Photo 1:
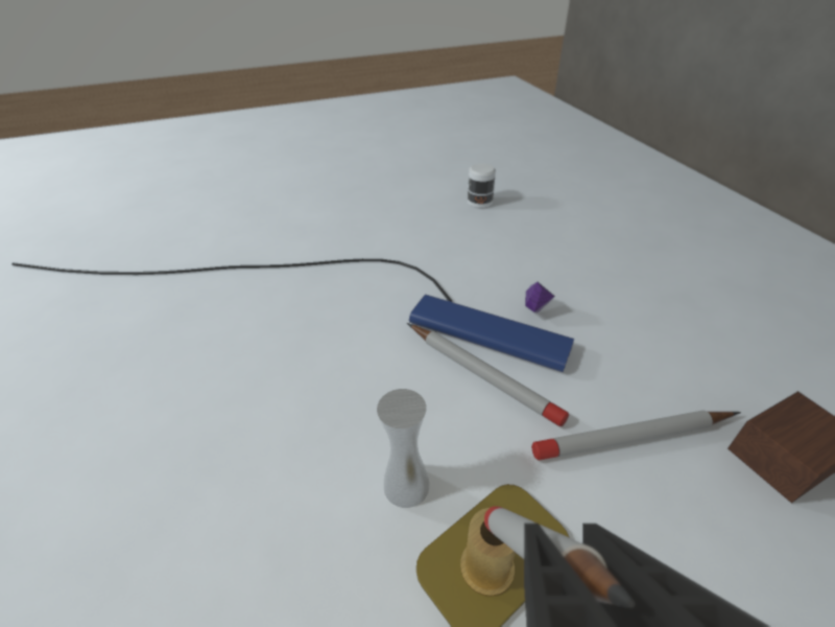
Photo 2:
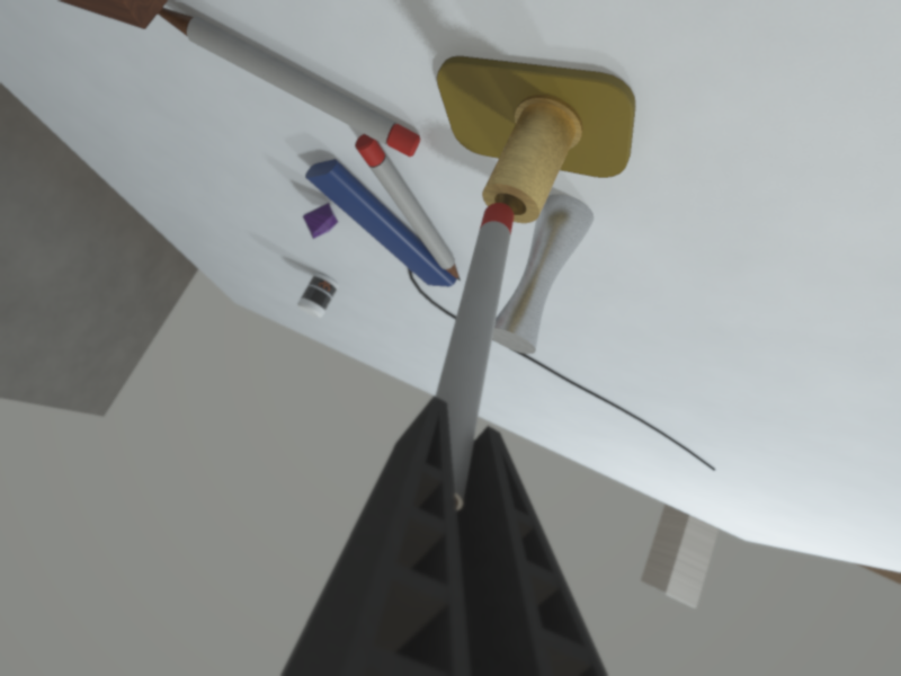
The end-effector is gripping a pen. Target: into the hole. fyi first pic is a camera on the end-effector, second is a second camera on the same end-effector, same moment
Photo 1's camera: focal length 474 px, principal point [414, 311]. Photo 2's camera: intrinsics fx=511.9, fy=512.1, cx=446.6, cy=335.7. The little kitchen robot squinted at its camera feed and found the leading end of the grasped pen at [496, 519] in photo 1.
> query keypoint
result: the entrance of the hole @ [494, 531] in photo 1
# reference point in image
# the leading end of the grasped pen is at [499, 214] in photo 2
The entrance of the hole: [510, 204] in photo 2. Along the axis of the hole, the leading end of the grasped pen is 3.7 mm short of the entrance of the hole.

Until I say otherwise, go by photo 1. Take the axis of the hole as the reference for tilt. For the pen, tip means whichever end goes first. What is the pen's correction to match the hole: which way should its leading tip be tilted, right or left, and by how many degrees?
Right, 10.1 degrees
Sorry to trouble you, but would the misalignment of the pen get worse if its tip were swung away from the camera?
Yes
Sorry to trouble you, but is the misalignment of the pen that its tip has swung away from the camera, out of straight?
Yes
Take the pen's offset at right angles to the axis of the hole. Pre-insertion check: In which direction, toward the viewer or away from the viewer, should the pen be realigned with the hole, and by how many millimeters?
Toward the viewer, 3.6 mm
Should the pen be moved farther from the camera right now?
No
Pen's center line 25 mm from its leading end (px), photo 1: [507, 526]
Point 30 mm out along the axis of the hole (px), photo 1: [501, 494]
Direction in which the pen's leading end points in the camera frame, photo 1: [0.00, 0.31, 0.95]
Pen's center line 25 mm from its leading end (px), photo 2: [489, 257]
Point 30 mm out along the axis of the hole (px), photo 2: [474, 280]
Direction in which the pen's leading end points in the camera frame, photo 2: [0.19, -0.68, 0.71]
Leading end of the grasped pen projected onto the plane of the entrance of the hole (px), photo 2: [503, 206]
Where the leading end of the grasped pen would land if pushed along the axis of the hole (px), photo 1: [495, 523]
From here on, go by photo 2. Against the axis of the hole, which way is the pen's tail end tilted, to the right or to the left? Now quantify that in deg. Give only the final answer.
7.0° right
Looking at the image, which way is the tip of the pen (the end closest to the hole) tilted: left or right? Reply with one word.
left
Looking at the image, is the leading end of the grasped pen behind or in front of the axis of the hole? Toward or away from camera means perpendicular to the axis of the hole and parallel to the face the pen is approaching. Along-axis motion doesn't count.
Behind
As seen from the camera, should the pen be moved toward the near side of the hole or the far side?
near
